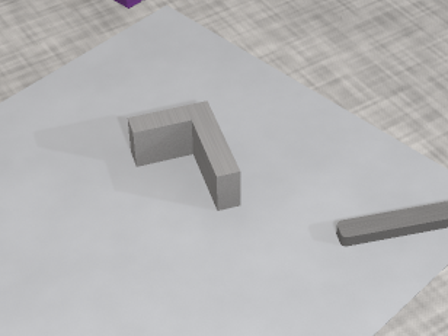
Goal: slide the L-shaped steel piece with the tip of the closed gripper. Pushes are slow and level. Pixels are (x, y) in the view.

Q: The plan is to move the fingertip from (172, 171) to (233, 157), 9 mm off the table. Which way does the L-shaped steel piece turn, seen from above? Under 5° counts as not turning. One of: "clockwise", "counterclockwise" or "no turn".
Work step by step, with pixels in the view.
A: In the view, it goes mostly right.
The center of mass is at (193, 147). Projected to the push's height, it's at (193, 155).
The push's line passes below the center of mass.
Pushing right, below the center of mass, turns it counterclockwise.
Answer: counterclockwise
